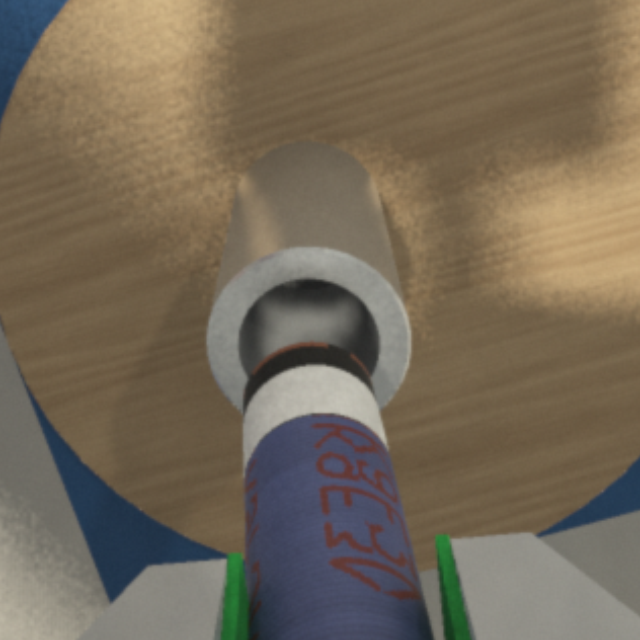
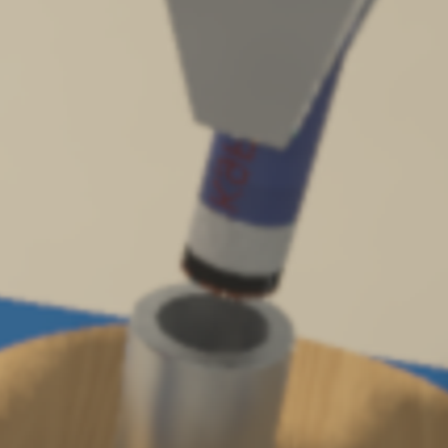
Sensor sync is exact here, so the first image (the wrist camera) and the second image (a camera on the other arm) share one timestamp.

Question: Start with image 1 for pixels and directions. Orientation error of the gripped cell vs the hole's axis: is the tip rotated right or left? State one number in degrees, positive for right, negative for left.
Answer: -4.5

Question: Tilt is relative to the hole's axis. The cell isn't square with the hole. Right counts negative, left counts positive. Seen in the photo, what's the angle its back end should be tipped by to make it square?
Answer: 4.5°

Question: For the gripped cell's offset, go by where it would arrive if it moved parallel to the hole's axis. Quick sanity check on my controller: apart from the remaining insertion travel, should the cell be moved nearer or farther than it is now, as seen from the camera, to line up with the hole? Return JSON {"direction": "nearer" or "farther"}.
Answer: {"direction": "nearer"}

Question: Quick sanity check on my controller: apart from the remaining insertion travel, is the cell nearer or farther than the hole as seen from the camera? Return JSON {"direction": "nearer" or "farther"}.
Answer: {"direction": "farther"}

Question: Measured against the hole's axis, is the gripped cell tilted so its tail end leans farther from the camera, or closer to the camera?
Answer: Farther
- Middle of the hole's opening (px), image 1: (308, 345)
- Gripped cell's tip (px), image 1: (308, 397)
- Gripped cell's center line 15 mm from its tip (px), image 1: (322, 507)
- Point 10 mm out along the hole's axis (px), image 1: (309, 396)
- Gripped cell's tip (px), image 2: (229, 276)
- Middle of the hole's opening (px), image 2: (213, 322)
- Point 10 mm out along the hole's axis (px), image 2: (222, 262)
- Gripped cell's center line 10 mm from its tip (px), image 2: (246, 213)
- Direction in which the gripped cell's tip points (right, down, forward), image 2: [-0.17, 0.83, 0.53]
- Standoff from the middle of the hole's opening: 8 mm
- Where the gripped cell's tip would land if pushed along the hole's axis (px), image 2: (221, 326)
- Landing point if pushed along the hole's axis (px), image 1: (307, 355)

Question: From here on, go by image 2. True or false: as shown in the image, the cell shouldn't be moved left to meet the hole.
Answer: False

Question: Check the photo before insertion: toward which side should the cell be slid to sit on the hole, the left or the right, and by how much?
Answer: The left, 1 mm

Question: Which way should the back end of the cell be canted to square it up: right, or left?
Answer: It should be canted left.
